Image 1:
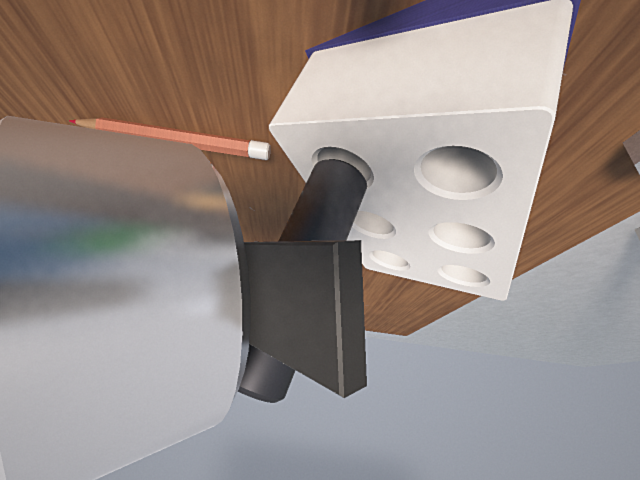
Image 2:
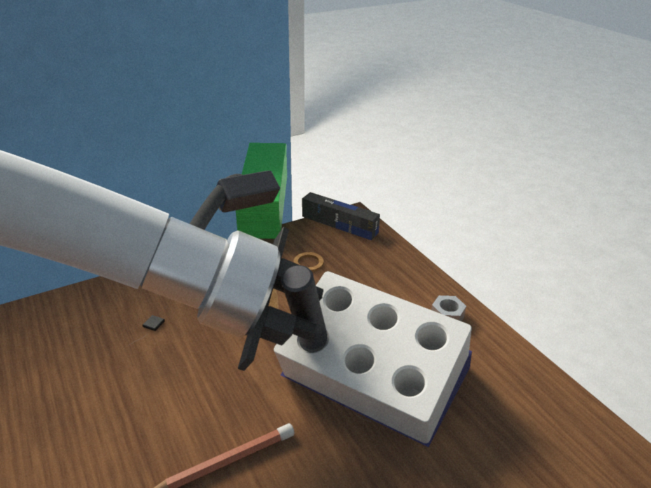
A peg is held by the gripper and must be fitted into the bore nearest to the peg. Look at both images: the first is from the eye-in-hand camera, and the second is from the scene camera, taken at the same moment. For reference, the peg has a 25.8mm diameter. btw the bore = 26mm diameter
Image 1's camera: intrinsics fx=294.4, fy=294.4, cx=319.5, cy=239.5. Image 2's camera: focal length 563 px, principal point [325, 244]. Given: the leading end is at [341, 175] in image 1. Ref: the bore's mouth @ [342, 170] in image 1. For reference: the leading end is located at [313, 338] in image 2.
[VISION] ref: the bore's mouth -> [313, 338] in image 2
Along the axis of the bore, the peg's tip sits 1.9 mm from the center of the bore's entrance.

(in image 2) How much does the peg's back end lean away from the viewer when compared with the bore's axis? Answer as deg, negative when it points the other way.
0
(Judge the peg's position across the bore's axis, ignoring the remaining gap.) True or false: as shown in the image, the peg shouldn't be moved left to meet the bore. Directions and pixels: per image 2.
False
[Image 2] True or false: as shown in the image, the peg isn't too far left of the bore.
True
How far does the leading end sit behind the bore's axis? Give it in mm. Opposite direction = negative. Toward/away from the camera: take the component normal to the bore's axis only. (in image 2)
-1
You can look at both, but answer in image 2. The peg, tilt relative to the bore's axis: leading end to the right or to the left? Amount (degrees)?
1° left
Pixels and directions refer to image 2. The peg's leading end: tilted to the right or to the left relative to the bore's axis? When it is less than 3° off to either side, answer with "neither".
neither
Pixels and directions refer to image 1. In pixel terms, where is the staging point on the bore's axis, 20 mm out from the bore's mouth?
[325, 207]
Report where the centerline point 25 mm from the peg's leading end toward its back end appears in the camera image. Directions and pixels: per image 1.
[321, 222]
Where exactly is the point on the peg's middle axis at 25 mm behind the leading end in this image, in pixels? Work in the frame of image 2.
[309, 323]
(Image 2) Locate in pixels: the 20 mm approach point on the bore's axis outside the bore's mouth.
[309, 327]
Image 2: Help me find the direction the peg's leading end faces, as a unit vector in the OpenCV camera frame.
[0.13, 0.64, 0.76]
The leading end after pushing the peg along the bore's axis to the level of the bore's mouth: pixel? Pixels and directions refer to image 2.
[314, 339]
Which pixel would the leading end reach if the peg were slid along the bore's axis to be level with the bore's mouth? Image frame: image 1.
[342, 172]
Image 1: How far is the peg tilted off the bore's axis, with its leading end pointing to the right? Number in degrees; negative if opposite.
-1
